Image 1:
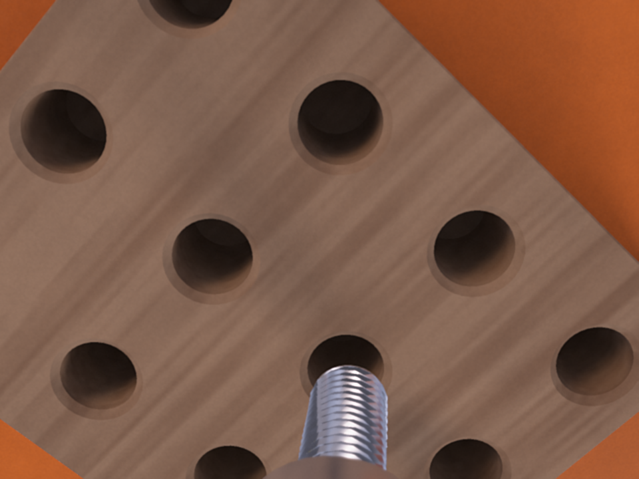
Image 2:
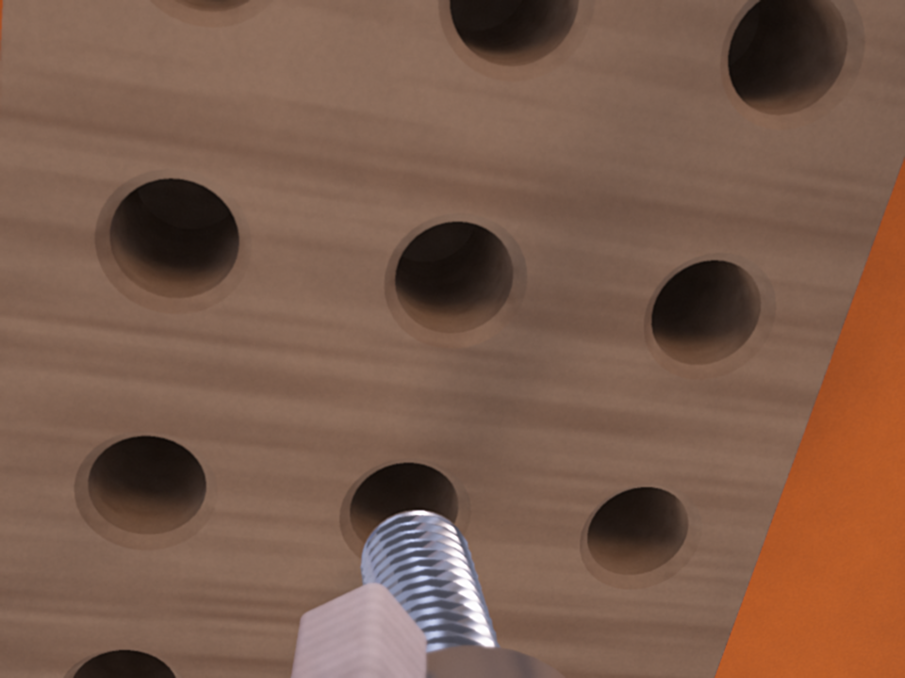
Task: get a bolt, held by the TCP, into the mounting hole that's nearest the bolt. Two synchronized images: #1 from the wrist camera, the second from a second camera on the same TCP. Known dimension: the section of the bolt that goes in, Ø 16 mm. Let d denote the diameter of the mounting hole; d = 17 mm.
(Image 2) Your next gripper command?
Tilt the bolt's tail end 6 deg away from the viewer, pivoting on its leading end. Then guide it straight in.
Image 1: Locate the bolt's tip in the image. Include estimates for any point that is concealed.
(348, 398)
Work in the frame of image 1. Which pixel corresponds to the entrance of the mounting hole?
(346, 372)
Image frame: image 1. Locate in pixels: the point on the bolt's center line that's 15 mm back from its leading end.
(345, 436)
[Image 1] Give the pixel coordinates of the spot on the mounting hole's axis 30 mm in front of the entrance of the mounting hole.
(352, 454)
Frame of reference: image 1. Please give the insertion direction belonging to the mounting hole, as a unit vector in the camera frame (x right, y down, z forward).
[0.00, -0.34, 0.94]
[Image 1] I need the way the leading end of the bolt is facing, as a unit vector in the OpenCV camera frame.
[0.09, -0.29, 0.95]
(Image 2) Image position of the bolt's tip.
(414, 556)
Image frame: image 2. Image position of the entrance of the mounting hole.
(405, 515)
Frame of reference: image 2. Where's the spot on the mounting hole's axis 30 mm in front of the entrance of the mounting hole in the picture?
(431, 643)
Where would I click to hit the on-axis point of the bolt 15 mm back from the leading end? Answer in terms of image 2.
(426, 612)
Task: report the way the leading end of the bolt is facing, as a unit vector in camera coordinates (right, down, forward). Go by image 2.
[-0.13, -0.31, 0.94]
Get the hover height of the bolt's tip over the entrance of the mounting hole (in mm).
10
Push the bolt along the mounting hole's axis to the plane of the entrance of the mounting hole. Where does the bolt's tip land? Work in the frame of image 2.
(406, 517)
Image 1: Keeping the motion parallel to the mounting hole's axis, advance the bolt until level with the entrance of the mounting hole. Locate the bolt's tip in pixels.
(347, 373)
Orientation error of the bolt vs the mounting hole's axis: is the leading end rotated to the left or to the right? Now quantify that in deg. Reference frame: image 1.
5 deg right
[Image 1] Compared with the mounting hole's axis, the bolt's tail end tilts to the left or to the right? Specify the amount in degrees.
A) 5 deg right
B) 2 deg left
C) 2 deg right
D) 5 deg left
D
